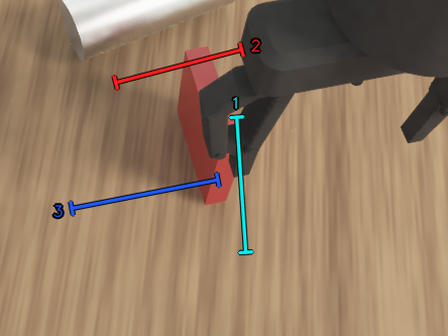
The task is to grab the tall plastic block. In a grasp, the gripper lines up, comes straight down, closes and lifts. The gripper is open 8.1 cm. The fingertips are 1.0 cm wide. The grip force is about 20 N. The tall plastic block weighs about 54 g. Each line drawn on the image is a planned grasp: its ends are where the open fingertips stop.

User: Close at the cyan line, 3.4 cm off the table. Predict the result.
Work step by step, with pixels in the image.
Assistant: Open fingertips: [245, 252] and [236, 117]
Way in: clear.
The fingers overlap it by 3.4 cm from their tips.
They only catch its edge, so the first finger pushes it aside.
Answer: A finger catches its edge, and pushes it aside.
